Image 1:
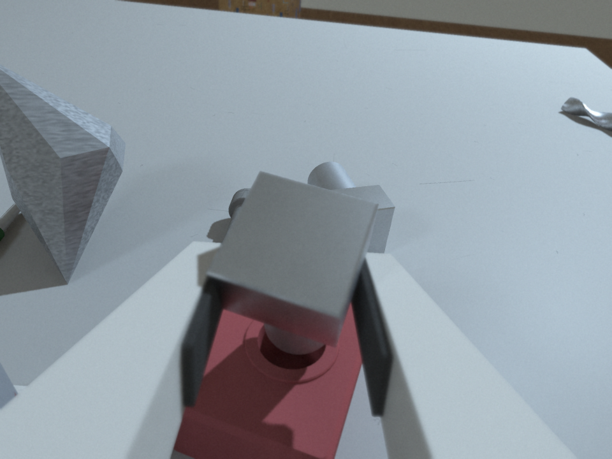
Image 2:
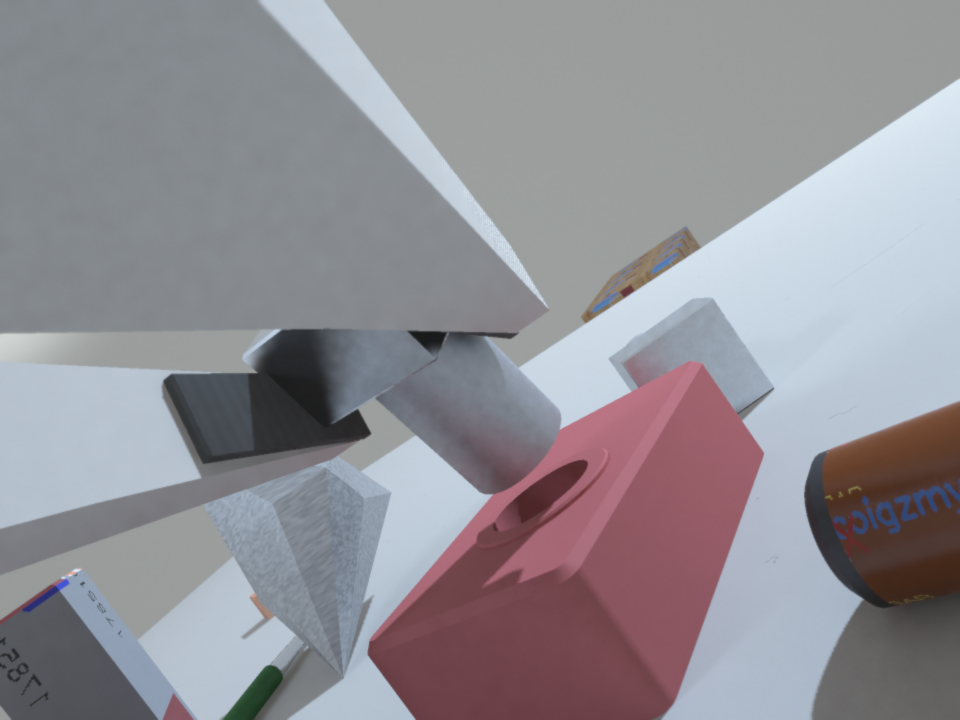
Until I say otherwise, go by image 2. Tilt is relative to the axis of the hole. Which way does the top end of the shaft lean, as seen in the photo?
Left

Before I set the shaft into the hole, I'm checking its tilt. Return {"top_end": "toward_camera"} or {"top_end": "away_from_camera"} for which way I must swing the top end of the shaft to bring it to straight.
{"top_end": "away_from_camera"}

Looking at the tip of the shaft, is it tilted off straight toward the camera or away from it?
Away

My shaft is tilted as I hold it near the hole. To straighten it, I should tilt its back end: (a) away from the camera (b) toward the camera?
a

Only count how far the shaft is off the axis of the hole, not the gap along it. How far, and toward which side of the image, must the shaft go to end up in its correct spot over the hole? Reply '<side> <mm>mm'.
left 1.5mm
